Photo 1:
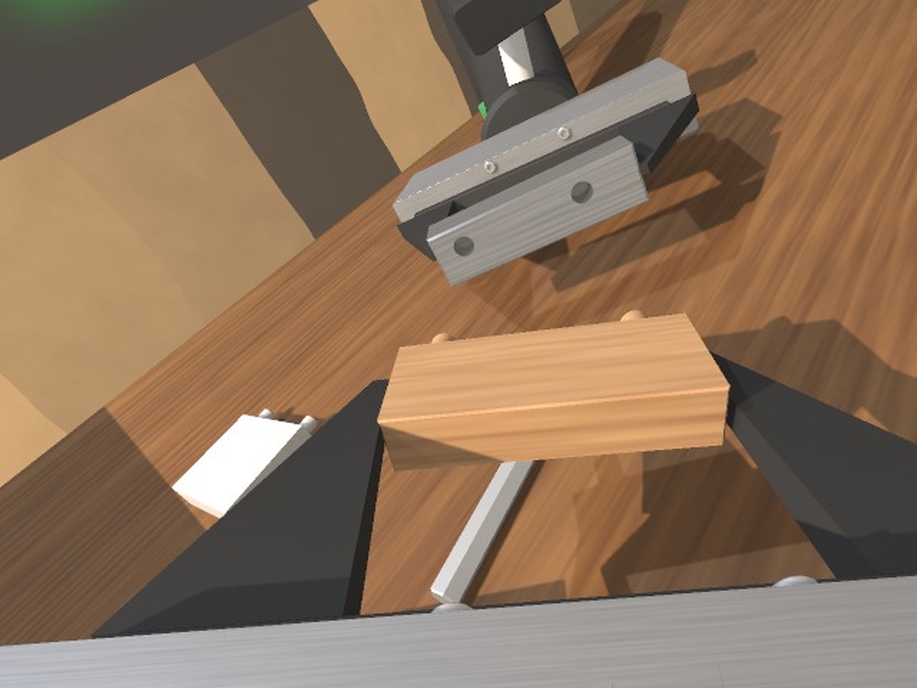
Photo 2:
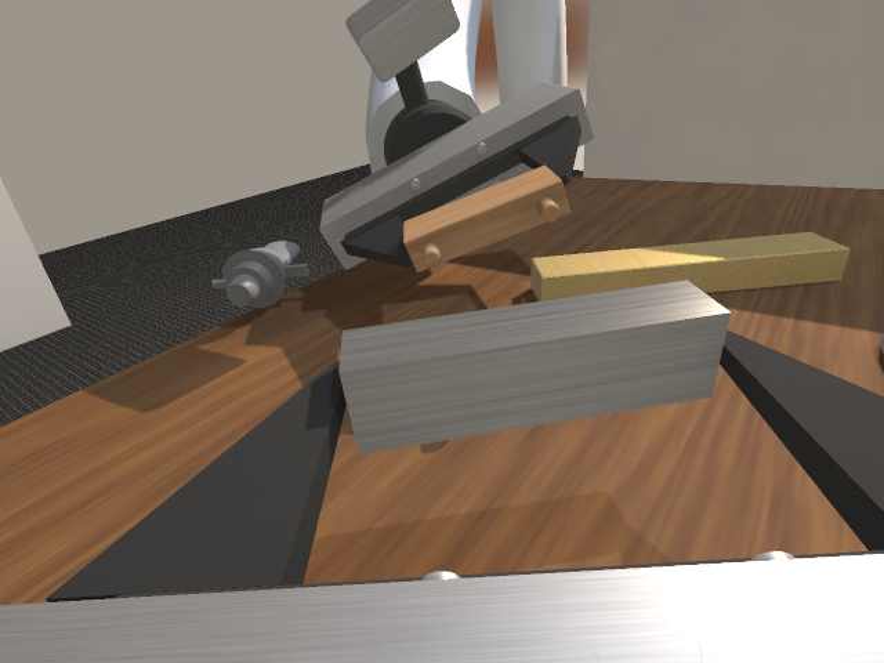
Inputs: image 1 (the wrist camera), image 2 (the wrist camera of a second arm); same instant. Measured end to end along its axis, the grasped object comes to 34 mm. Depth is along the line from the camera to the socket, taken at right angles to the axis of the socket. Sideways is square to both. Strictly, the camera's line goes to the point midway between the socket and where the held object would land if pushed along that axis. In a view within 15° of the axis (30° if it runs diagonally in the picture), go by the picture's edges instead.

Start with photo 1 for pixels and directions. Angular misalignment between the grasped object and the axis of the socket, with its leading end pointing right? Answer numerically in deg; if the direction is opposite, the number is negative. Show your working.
Leading end at (537, 332)
30 mm back along its center line: (546, 417)
If it were straight, that would be at (556, 414)
The difference has a component of 10.5 px left
At about 5.56 px/mm, that's 10.5 / 5.56 = 1.9 mm
Its back end leans asin(1.9 / 30) = 4° that way, so its leading end points right
Answer: 4
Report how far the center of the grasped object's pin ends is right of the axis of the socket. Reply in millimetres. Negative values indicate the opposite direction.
-3.8
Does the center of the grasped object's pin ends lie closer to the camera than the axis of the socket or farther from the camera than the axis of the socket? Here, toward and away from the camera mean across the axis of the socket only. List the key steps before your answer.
Photo 1: leading end at (537, 332), socket at (521, 220)
Photo 2: leading end at (490, 237), socket at (537, 330)
Let g be the gap along the axis, d the offset away from photo 1's camera, and s the offset to the right in photo 1
s ≈ -3.8 mm
In photo 1 it looks 25.3 mm out along the axis: 0.31 g + 0.95 d + 0.03 s = 25.3
In photo 2 it looks 35.4 mm out along the axis: 0.57 g - 0.79 d + 0.24 s = 35.4
Solving: g = 69.4 mm, d = 4.1 mm
Answer: Farther
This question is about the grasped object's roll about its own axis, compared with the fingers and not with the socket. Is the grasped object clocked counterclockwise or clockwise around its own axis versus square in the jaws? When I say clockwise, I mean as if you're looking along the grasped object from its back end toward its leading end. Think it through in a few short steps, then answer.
Across its leading end, its midline runs from (432, 345) to (648, 319)
Square in the fingers, that would run from (431, 337) to (647, 327)
So it's rolled about 5° counterclockwise
Answer: Counterclockwise
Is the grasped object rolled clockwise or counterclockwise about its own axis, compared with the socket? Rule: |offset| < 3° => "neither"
Clockwise
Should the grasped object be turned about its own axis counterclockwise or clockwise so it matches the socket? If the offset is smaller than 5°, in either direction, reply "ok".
Counterclockwise
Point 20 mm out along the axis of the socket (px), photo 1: (527, 240)
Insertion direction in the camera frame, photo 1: [0.01, -0.51, 0.86]
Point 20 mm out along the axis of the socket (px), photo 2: (514, 291)
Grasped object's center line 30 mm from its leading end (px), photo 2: (479, 211)
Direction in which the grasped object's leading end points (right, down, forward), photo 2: [0.06, 0.50, -0.86]
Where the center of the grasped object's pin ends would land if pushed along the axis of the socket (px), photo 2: (556, 341)
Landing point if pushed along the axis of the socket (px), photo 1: (513, 234)
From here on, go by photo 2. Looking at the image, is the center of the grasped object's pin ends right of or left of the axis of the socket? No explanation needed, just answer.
Right
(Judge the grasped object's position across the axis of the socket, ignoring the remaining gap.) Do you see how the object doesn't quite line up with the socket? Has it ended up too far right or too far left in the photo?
It's ended up too far right.
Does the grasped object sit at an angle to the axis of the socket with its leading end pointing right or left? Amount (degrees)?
Left, 3°
